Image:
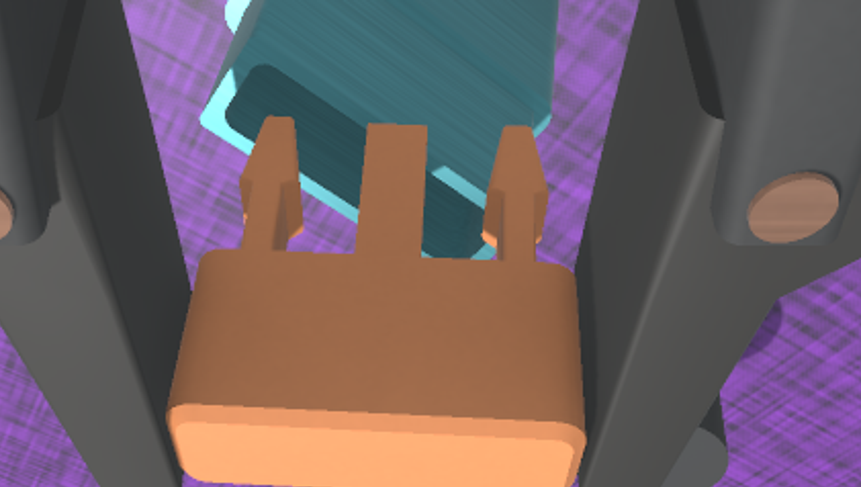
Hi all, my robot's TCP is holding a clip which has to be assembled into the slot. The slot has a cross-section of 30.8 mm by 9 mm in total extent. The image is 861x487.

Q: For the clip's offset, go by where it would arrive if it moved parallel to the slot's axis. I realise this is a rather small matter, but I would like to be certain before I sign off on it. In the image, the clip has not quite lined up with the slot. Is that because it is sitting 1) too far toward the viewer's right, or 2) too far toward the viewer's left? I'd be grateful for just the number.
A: 1

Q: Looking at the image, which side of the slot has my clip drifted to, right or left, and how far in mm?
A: Right, 2.7 mm

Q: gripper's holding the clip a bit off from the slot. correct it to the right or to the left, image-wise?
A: to the left

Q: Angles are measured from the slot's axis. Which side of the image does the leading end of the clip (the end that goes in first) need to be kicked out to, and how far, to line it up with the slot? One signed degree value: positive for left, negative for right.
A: -5°

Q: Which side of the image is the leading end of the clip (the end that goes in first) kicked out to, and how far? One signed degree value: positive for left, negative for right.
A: 5°

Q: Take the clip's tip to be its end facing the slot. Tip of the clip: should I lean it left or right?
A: Right.

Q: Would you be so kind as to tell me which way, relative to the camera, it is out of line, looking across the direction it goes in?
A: Toward the camera

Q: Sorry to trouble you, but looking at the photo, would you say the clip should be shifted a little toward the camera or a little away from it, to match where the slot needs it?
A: away

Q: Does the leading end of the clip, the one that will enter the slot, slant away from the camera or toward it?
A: toward

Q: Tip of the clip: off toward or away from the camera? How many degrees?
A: Toward, 2°

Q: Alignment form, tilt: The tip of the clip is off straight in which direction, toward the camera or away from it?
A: The tip is off straight by 2° toward the camera.

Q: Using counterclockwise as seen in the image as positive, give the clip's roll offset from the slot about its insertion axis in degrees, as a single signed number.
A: 34

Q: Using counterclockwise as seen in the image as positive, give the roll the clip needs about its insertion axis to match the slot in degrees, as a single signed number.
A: -34
